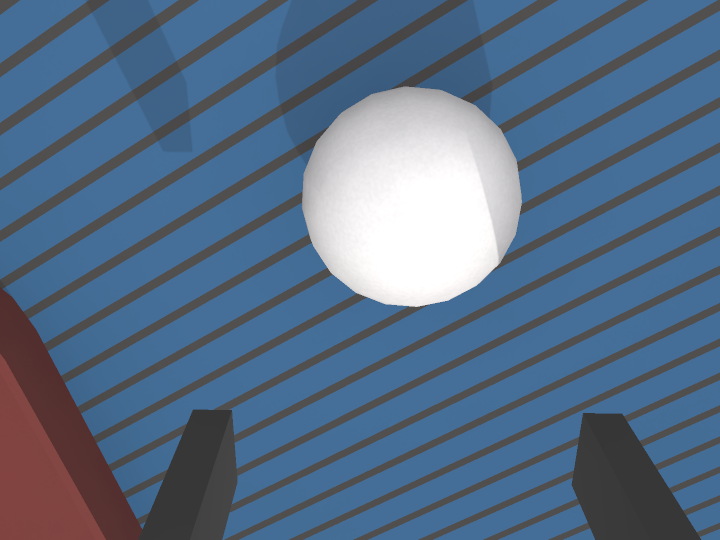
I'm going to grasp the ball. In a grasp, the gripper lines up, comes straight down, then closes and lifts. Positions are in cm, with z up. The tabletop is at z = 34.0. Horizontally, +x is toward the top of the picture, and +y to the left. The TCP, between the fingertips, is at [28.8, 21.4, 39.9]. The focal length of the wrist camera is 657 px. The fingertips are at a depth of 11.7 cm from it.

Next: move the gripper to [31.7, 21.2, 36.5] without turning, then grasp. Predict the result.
It's held firmly, and lifts cleanly.
